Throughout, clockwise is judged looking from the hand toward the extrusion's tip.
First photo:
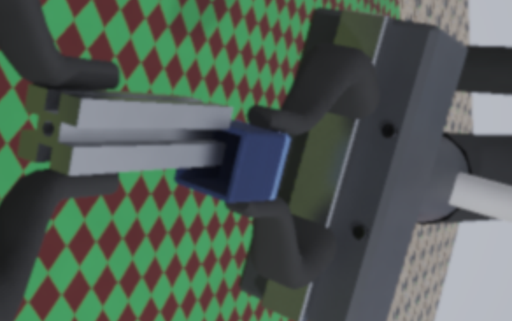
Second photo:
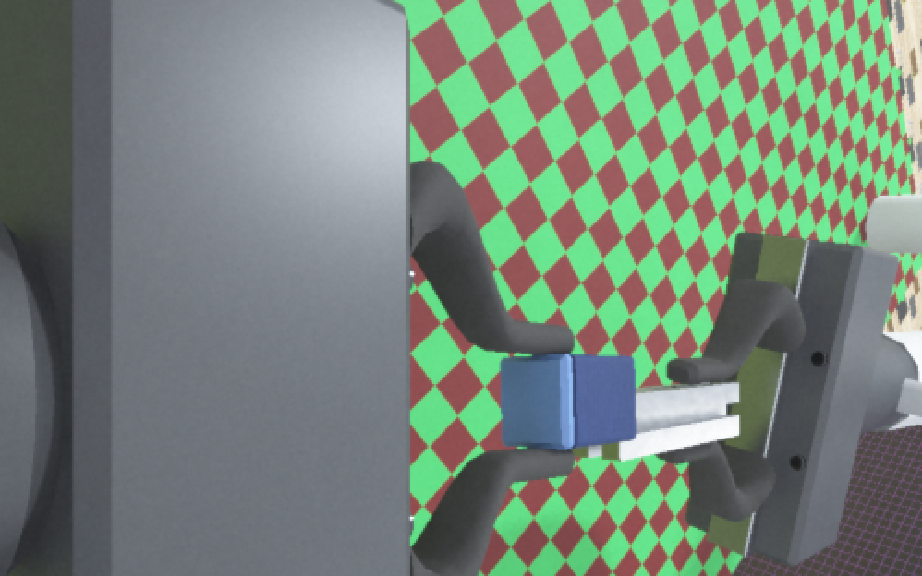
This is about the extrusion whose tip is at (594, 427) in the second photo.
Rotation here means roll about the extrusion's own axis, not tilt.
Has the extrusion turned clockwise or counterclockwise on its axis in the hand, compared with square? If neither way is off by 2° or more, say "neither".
Clockwise
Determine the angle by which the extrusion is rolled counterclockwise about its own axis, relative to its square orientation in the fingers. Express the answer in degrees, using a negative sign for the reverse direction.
-12.6
